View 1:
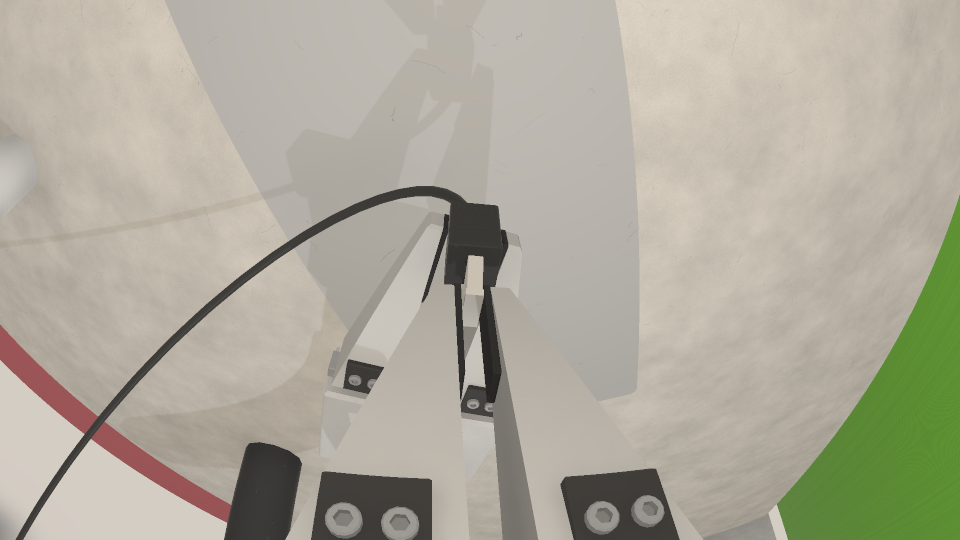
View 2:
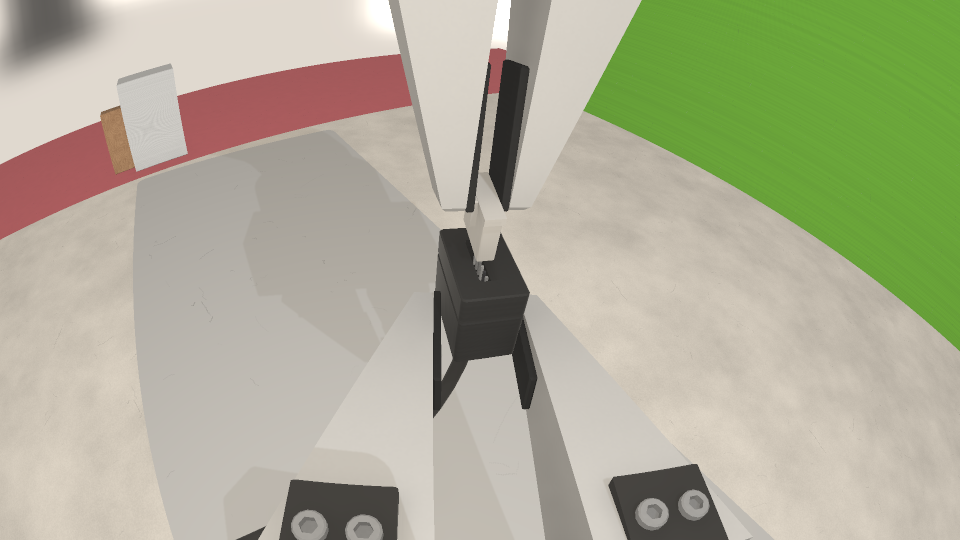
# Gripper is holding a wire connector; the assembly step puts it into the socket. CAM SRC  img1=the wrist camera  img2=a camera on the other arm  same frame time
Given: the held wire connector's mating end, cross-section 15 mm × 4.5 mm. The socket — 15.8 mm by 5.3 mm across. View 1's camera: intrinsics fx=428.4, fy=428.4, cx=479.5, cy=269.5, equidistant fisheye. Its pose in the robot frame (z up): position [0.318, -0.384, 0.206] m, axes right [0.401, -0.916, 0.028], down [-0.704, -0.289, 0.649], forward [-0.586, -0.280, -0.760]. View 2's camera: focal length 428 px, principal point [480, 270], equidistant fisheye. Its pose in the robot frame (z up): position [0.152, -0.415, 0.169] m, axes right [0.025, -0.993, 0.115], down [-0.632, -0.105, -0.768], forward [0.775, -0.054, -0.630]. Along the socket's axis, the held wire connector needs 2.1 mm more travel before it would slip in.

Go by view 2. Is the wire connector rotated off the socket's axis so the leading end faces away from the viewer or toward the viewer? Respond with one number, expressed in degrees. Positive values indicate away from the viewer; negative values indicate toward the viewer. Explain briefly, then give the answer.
If it were straight, the wire connector would be seen about 53° from end-on
It's seen about 44° from end-on
Its rear end leans 53 - 44 = 9° toward the viewer, so its leading end points away from the viewer
Final answer: 9

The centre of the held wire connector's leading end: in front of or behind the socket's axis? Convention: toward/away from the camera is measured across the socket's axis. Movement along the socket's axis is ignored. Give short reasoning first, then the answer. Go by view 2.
View 2: leading end at [478, 239], socket at [482, 258]
View 1: leading end at [473, 271], socket at [471, 278]
Let g be the gap along the axis, d the offset away from view 2's camera, and s the offset to the right in view 2
s ≈ -1.7 mm
In view 2 it looks 4.7 mm out along the axis: 0.77 g + 0.64 d + 0.01 s = 4.7
In view 1 it looks -2.3 mm out along the axis: 0.69 g - 0.64 d + 0.33 s = -2.3
Solving: g = 2.0 mm, d = 4.9 mm
Final answer: Behind

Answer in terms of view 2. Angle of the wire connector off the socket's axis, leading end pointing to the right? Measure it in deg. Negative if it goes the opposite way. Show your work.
Leading end at [478, 239]
10 mm back along its center line: [483, 210]
If it were straight, that would be at [483, 206]
The difference has a component of 1.2 px to the right
At about 4.24 px/mm, that's 1.2 / 4.24 = 0.3 mm
Its rear end leans asin(0.3 / 10) = 2° that way, so its leading end points to the left
Final answer: -2

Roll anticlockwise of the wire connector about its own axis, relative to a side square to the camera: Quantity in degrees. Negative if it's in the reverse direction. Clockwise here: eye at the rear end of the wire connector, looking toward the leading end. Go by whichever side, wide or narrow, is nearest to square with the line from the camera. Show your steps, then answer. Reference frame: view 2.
Across its leading end, its midline runs from [469, 239] to [486, 238]
Square to the camera, that would run from [469, 237] to [486, 240]
So it's rolled about 21° anticlockwise
Final answer: 21

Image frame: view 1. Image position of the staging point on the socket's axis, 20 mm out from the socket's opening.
[471, 327]

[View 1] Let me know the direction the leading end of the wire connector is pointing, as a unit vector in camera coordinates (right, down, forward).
[0.02, -0.78, 0.63]

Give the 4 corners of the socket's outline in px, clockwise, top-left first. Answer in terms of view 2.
[464, 240], [483, 238], [501, 279], [480, 281]

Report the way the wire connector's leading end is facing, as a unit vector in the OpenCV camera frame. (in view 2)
[-0.13, 0.63, 0.76]

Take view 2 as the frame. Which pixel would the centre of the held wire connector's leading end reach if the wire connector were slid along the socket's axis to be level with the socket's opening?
[477, 245]

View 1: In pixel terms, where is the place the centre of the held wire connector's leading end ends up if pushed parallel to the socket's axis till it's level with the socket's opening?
[473, 266]

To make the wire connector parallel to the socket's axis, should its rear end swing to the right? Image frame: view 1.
Yes
